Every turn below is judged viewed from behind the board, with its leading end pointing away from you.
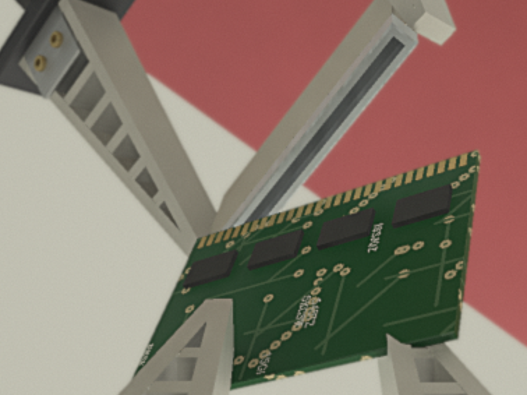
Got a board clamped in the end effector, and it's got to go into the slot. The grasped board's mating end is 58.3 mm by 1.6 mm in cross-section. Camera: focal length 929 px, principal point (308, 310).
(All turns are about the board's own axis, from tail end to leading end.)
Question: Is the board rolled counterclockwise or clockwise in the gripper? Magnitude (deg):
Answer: counterclockwise, 28 deg
